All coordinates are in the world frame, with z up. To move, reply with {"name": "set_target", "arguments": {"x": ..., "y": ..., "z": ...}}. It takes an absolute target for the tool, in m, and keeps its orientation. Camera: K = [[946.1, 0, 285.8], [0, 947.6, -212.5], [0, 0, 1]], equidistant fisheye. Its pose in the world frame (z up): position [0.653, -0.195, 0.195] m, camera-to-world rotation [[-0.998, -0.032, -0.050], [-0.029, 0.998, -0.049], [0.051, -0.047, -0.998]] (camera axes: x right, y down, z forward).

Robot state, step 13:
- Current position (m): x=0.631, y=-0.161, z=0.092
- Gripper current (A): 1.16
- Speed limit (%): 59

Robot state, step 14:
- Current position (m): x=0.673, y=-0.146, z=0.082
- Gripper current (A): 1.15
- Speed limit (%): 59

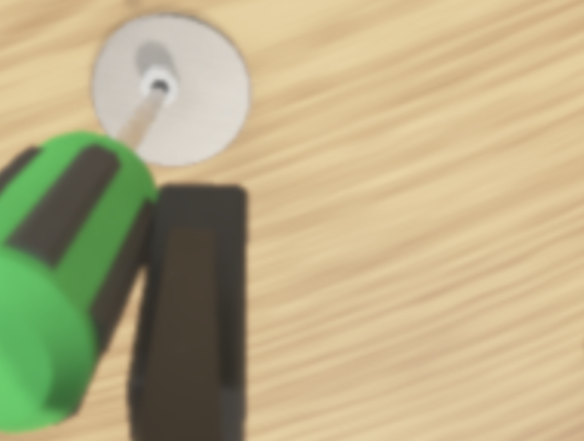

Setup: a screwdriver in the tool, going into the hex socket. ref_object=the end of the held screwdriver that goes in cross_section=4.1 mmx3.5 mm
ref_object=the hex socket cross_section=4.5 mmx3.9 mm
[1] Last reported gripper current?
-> 1.15 A

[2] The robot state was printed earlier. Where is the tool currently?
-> x=0.673, y=-0.146, z=0.082

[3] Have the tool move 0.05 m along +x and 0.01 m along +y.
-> {"name": "set_target", "arguments": {"x": 0.723, "y": -0.136, "z": 0.082}}
